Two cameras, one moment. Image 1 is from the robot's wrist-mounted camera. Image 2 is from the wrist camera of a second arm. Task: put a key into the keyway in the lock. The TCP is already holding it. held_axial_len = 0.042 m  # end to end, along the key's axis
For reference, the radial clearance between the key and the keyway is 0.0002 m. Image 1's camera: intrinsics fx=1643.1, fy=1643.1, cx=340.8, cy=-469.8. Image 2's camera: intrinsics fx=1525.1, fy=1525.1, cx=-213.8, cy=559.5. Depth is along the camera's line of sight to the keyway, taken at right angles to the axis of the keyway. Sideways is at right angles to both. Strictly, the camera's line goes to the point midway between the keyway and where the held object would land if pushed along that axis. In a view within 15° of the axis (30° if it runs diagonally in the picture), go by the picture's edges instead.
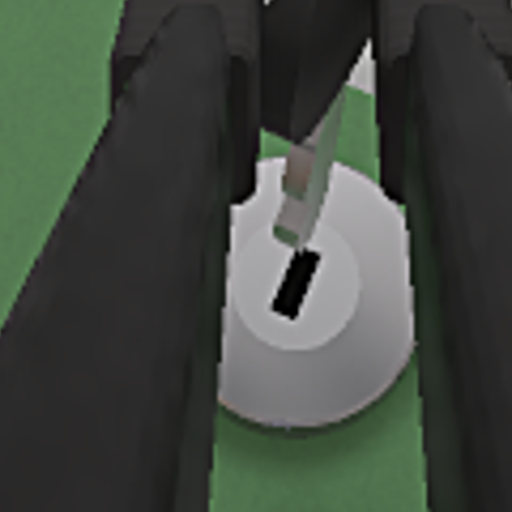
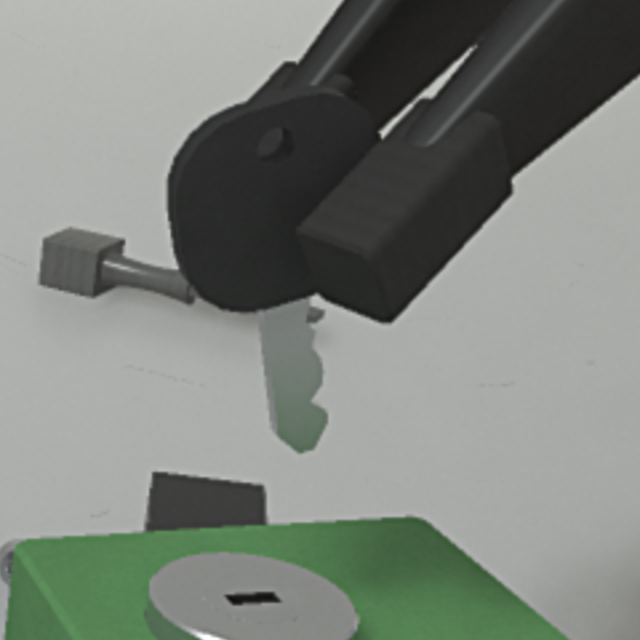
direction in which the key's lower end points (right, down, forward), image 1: [-0.13, 0.86, 0.50]
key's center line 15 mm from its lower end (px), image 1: [316, 120]
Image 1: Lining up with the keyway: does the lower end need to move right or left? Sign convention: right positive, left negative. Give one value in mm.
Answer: 0.4
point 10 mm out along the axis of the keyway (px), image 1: [299, 245]
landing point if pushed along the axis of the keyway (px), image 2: [272, 594]
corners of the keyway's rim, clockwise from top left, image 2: [223, 595], [272, 591], [282, 602], [232, 605]
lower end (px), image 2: [303, 447]
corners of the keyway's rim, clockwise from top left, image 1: [297, 243], [322, 255], [295, 321], [269, 309]
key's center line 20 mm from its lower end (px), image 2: [286, 295]
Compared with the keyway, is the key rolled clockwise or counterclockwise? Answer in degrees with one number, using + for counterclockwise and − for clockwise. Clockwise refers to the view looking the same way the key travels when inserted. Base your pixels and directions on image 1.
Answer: -4
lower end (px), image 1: [294, 239]
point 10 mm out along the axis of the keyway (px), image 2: [267, 526]
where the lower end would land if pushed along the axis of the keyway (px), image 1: [289, 314]
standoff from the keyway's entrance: 20.0 mm
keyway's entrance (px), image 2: [252, 598]
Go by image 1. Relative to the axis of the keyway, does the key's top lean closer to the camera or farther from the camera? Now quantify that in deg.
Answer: 18 degrees farther
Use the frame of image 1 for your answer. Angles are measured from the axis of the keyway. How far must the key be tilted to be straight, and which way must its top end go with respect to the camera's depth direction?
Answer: 18 degrees, top end toward the camera
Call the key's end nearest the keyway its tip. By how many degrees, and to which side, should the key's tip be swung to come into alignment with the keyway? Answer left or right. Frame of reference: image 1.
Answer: 4 degrees, right
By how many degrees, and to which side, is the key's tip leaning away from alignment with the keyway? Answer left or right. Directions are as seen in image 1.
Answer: 4 degrees, left
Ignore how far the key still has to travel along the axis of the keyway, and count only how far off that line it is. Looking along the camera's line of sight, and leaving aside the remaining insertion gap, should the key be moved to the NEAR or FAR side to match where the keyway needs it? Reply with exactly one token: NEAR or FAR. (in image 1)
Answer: FAR
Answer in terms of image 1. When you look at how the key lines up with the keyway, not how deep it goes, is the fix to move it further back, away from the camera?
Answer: Yes
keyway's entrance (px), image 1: [296, 282]
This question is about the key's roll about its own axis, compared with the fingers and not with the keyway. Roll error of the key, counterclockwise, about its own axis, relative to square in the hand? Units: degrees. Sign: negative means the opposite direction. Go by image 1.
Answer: -26
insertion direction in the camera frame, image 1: [-0.05, 0.67, 0.74]
